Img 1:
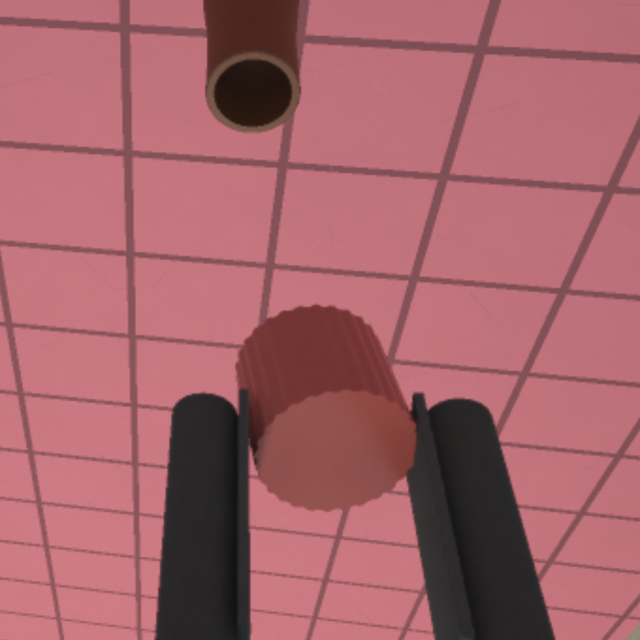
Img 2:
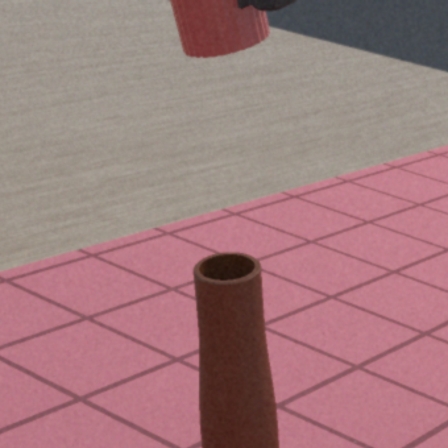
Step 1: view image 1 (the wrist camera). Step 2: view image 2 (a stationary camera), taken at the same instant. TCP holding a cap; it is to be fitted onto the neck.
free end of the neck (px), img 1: (252, 93)
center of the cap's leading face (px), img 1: (308, 364)
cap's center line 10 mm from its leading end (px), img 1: (322, 409)
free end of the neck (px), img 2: (227, 267)
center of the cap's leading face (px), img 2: (226, 41)
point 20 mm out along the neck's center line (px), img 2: (221, 196)
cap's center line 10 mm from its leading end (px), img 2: (217, 2)
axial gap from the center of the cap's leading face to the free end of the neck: 5.41 cm
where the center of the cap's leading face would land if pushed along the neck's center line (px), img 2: (240, 236)
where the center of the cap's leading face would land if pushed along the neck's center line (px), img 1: (292, 165)

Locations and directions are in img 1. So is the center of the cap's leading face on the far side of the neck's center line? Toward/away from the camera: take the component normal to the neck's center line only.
yes

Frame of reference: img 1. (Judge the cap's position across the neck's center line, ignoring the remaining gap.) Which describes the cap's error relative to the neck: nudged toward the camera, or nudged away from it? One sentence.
It's nudged away from the camera.

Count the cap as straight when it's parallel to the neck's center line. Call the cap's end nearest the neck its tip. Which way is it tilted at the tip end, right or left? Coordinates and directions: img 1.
left

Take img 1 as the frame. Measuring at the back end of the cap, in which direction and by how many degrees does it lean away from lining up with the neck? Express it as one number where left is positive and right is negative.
-9°

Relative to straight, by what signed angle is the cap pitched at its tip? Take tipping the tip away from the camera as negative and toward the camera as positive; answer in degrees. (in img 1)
-4°

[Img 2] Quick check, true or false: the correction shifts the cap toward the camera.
True

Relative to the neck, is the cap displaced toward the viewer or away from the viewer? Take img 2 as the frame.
Away from the viewer

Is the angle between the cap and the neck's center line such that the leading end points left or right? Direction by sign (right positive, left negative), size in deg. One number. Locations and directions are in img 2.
10
